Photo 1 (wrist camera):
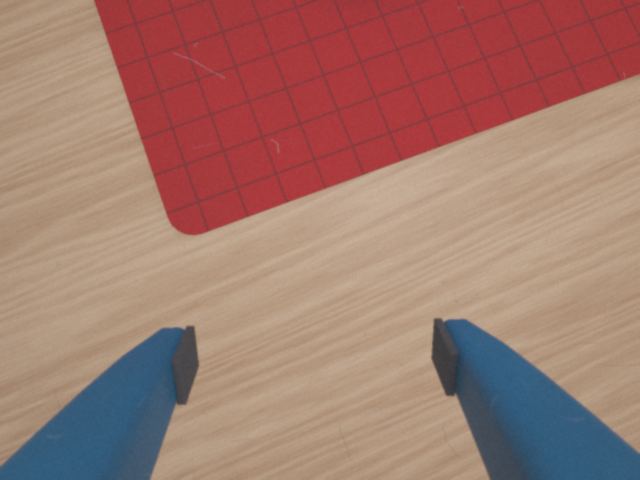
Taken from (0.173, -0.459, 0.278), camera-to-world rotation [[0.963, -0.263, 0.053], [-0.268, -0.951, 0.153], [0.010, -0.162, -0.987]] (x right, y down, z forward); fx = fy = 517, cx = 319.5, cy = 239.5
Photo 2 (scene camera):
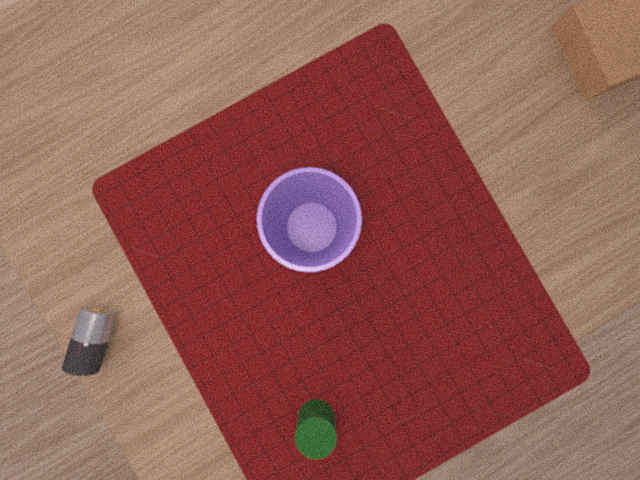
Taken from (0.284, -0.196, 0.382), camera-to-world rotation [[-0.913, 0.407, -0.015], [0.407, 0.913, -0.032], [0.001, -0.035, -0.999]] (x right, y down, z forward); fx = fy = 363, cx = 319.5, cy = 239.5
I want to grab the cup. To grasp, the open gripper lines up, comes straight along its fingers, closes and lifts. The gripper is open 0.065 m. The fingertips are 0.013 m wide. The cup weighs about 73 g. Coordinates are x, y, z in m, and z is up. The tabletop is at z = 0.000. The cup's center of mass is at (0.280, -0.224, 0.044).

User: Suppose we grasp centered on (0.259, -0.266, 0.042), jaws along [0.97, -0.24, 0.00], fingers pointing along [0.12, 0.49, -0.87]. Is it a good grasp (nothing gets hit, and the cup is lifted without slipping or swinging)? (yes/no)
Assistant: no
